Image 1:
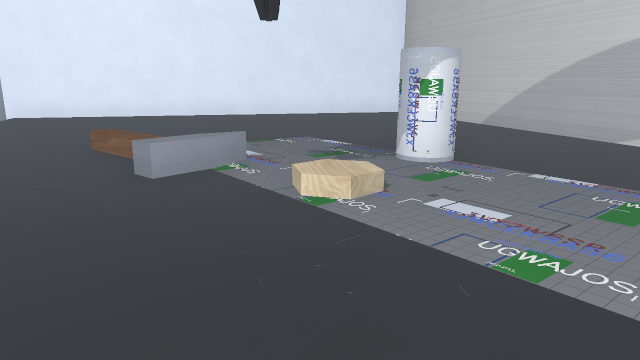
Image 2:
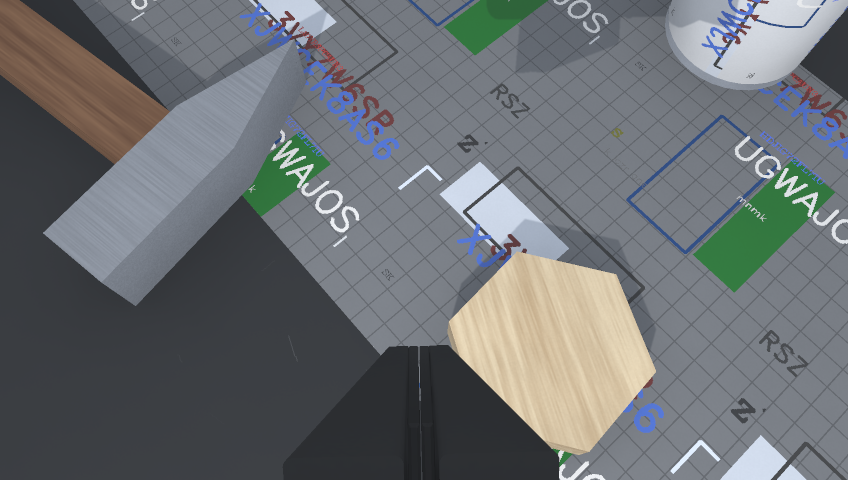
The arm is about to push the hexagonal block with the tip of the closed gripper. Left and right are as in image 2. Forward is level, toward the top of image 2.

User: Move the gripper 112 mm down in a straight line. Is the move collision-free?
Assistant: Yes.
